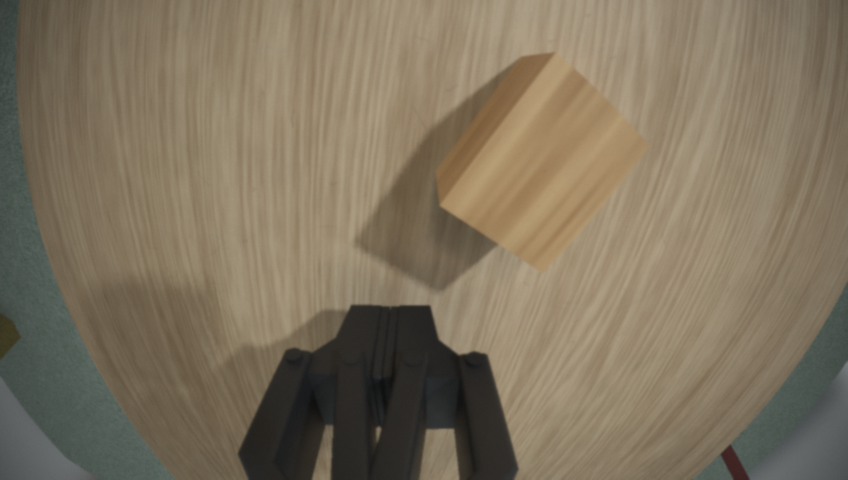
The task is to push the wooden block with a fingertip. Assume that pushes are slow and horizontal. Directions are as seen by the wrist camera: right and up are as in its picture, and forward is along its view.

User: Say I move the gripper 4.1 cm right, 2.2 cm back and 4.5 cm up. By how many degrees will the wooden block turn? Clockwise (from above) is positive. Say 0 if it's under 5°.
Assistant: -35

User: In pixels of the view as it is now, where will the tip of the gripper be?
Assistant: (541, 185)

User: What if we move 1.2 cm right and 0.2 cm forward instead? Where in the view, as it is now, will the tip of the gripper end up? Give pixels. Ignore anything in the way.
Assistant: (428, 332)

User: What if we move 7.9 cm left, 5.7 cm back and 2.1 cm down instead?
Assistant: (89, 431)

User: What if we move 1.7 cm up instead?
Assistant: (391, 281)

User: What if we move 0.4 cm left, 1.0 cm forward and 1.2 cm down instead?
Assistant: (384, 357)

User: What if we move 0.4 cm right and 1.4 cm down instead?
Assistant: (405, 374)

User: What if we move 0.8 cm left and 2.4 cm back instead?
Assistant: (354, 356)

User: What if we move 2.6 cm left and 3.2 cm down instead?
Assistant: (322, 414)
